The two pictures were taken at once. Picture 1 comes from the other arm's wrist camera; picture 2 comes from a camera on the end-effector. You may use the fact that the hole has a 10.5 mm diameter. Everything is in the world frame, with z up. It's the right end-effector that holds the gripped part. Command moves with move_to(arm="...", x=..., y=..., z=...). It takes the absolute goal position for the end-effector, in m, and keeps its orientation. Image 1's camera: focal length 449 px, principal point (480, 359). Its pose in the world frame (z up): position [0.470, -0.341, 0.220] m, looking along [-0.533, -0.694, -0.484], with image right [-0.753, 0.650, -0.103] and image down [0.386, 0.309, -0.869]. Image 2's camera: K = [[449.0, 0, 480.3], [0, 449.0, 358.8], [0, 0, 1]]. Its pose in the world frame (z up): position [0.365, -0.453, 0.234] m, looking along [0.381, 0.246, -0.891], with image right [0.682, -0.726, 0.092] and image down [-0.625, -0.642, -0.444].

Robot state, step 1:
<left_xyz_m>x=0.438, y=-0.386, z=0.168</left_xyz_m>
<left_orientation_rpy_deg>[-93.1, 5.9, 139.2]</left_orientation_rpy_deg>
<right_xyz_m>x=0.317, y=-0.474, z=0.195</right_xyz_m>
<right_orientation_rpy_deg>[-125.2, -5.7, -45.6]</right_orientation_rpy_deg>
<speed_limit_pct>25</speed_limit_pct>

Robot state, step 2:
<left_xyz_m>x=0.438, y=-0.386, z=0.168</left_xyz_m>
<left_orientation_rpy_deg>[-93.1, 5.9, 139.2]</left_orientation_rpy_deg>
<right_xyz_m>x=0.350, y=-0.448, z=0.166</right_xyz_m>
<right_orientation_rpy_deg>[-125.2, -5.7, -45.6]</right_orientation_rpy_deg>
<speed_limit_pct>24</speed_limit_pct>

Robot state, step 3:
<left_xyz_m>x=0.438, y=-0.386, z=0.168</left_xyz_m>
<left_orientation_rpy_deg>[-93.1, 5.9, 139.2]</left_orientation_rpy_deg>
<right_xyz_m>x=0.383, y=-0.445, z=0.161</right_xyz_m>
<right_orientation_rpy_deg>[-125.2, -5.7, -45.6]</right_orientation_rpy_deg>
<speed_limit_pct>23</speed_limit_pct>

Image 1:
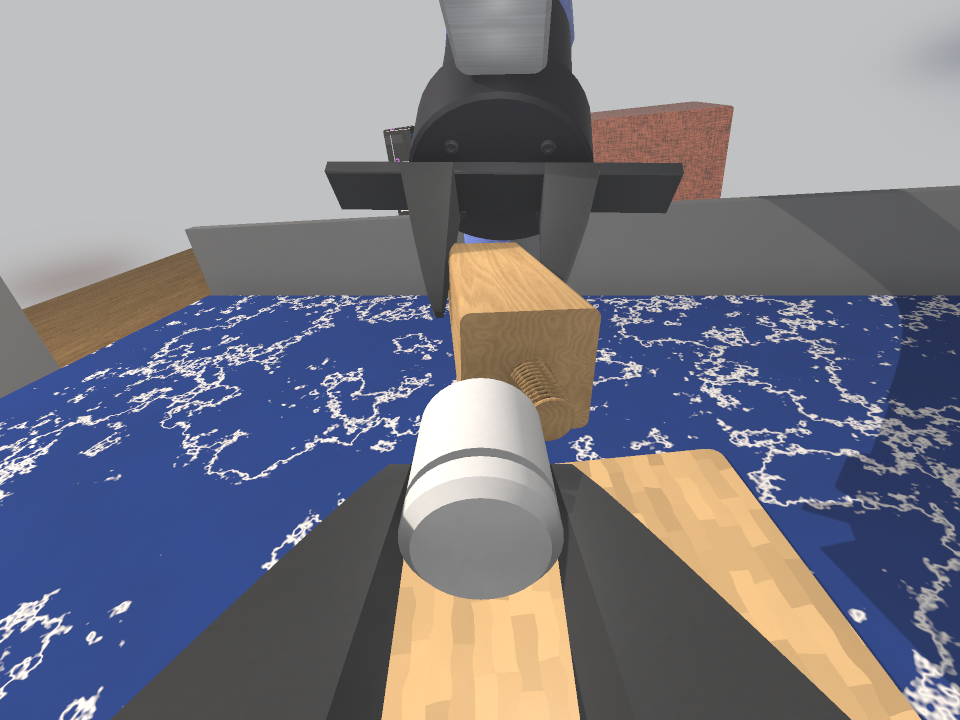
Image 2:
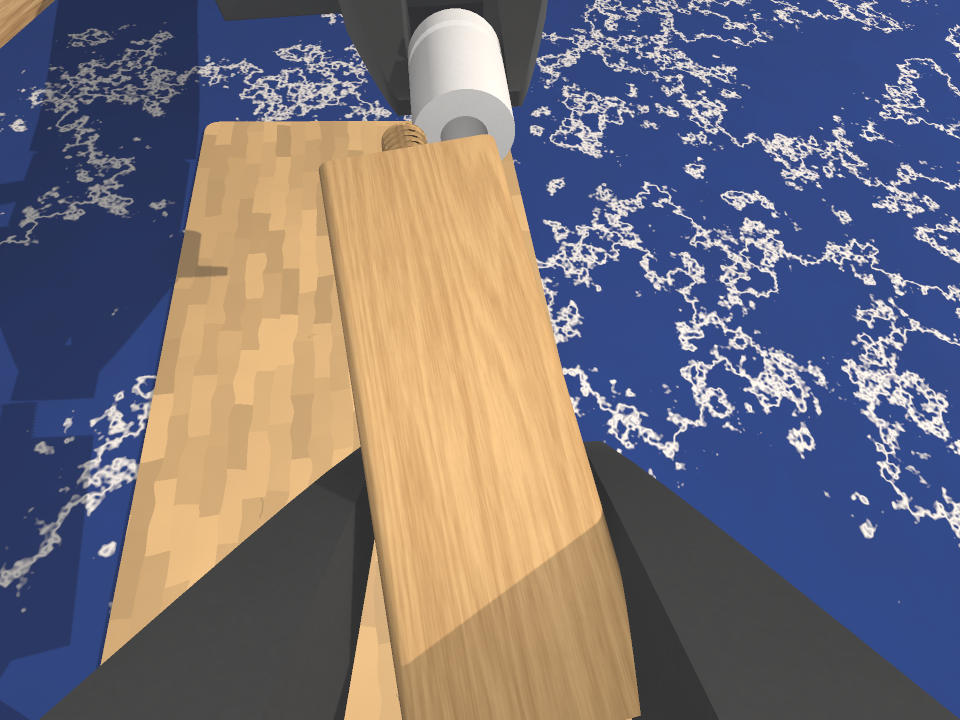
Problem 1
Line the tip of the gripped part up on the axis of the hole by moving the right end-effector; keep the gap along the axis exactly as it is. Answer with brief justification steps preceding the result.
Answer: Now at x=0.383, y=-0.445, z=0.161
Move by x=0.010, y=-0.009, z=0.000
x: 0.383 + 0.010 = 0.393
y: -0.445 - 0.009 = -0.454
z: 0.161 + 0.000 = 0.161
So: move_to(arm="right", x=0.393, y=-0.454, z=0.161)
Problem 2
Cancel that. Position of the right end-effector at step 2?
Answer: x=0.350, y=-0.448, z=0.166
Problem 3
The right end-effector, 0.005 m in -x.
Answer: move_to(arm="right", x=0.378, y=-0.445, z=0.161)
